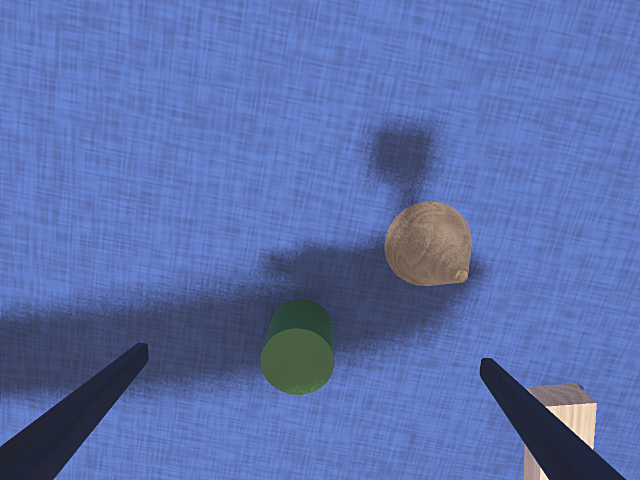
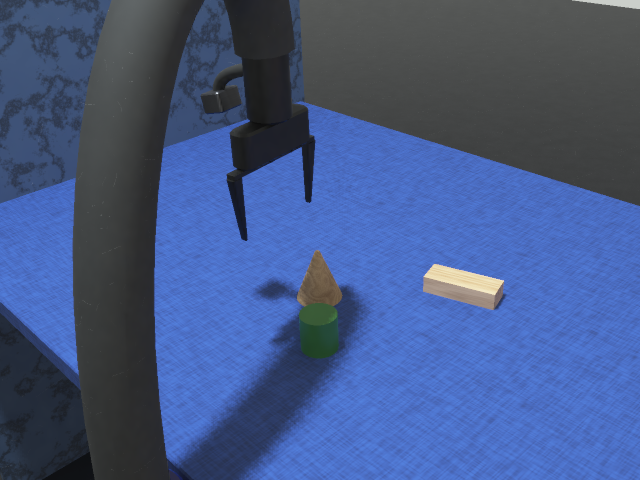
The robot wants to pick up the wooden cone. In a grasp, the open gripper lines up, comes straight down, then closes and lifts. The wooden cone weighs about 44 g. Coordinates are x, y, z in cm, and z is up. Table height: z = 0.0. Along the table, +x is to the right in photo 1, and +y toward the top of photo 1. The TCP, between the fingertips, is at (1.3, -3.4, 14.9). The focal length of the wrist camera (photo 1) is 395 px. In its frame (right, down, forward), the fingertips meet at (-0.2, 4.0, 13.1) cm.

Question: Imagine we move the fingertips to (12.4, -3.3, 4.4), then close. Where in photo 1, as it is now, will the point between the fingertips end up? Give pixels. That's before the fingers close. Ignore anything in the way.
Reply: (508, 265)

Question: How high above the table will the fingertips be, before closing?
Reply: 4.4 cm

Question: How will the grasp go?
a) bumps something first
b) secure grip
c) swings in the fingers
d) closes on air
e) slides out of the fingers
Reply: b
